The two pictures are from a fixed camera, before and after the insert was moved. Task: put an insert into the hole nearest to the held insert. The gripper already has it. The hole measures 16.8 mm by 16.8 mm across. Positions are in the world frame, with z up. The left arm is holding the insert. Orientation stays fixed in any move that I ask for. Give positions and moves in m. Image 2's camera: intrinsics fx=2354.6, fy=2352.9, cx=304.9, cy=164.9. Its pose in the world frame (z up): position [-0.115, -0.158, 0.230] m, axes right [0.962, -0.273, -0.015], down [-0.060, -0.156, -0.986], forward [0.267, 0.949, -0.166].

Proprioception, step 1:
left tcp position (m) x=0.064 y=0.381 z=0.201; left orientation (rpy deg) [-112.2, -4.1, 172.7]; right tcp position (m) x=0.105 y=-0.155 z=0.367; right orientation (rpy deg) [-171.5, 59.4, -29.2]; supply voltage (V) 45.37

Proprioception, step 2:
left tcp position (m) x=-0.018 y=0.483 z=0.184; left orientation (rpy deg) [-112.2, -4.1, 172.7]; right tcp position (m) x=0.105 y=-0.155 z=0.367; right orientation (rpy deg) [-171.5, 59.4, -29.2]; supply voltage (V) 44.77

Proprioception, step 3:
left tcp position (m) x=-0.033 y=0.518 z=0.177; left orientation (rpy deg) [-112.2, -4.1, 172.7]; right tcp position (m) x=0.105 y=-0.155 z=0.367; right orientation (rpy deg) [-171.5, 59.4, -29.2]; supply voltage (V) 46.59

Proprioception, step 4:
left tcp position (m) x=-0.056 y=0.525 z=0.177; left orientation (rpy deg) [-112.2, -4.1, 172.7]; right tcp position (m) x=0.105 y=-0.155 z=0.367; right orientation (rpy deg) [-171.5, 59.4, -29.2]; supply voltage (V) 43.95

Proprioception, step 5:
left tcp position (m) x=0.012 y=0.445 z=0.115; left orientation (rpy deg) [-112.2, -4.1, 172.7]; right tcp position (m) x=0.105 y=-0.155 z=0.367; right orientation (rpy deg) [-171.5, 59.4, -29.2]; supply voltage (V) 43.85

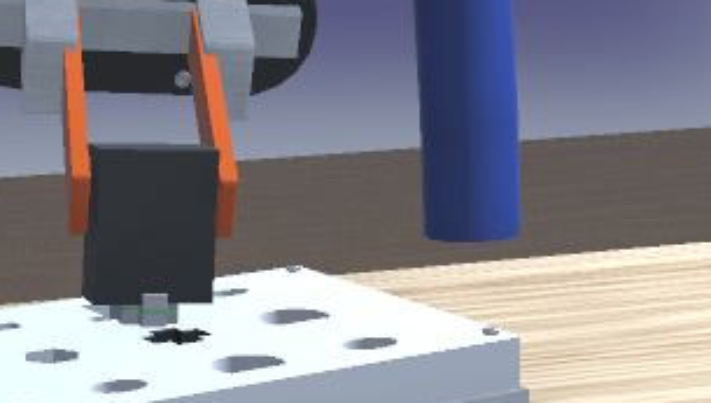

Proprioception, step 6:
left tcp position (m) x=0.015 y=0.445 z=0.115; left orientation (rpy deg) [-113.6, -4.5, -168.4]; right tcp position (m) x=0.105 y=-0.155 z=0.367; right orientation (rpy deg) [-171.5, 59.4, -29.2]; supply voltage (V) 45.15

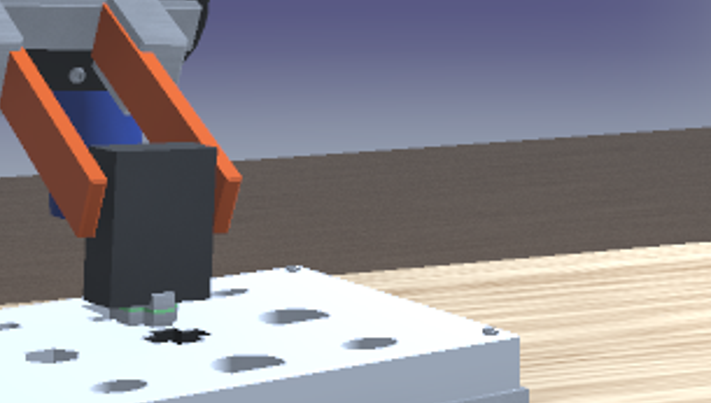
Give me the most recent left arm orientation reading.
[-113.6, -4.5, -168.4]
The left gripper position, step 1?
x=0.064 y=0.381 z=0.201
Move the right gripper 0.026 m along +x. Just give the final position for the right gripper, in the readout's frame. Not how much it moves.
x=0.131 y=-0.155 z=0.367
